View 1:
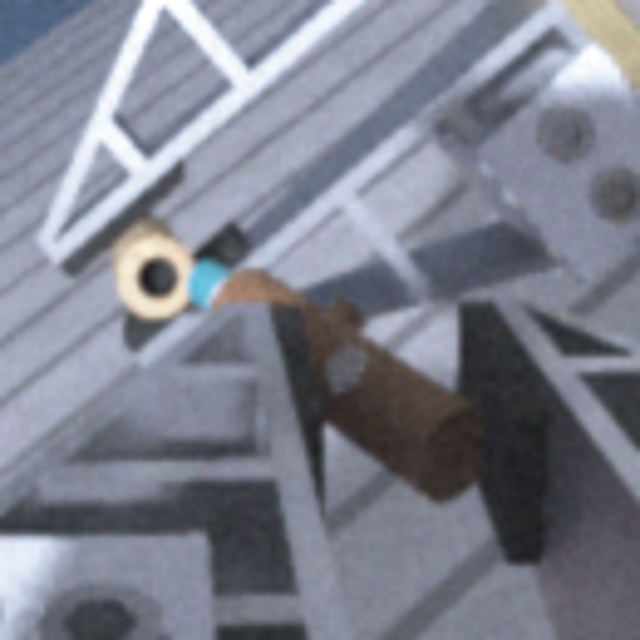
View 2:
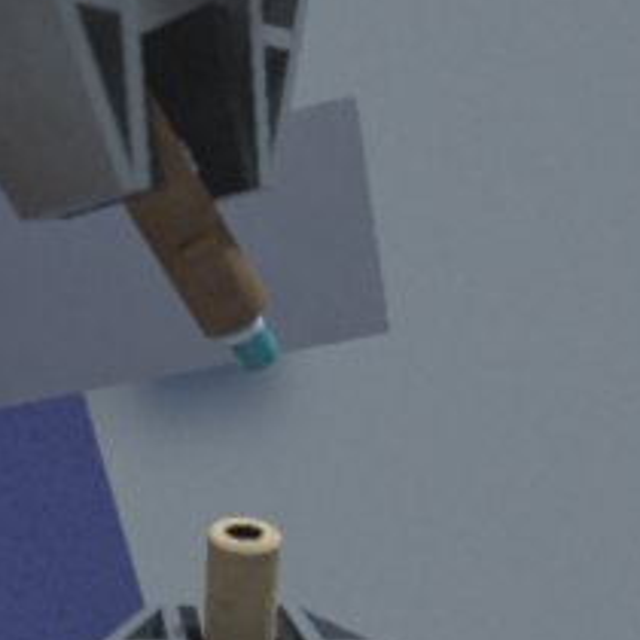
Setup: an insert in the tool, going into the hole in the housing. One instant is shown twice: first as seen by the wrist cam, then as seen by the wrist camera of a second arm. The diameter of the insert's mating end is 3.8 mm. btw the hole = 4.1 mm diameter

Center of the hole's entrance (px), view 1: (157, 277)
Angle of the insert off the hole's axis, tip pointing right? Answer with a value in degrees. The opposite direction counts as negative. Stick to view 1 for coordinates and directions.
-29
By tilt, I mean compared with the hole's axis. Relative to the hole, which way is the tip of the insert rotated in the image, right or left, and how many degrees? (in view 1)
Left, 29 degrees
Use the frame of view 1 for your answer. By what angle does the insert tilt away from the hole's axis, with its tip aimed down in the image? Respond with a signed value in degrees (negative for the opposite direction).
-16
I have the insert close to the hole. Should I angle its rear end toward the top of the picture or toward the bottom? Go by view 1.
Top
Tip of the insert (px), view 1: (203, 280)
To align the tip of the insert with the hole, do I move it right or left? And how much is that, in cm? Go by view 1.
Left, 0.3 cm
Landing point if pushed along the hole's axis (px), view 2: (251, 547)
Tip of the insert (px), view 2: (261, 359)
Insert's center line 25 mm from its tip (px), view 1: (407, 422)
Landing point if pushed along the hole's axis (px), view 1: (183, 252)
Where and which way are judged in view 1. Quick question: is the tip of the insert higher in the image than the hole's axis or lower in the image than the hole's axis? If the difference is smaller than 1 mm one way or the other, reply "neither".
Higher
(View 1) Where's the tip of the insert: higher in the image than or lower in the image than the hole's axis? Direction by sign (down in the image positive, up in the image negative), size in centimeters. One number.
-0.2
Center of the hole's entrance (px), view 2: (244, 532)
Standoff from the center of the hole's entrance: 2.0 cm
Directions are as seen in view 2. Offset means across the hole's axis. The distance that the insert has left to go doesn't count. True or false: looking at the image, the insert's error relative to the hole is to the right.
True
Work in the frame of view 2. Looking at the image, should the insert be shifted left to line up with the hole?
Yes
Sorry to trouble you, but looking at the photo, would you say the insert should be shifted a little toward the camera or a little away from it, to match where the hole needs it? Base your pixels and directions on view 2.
away
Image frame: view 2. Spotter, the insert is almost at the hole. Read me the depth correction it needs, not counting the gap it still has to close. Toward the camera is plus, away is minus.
-3 mm
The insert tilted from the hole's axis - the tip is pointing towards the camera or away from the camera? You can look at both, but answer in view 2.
Away
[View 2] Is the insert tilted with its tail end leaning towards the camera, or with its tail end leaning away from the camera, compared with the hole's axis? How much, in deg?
Towards, 19°
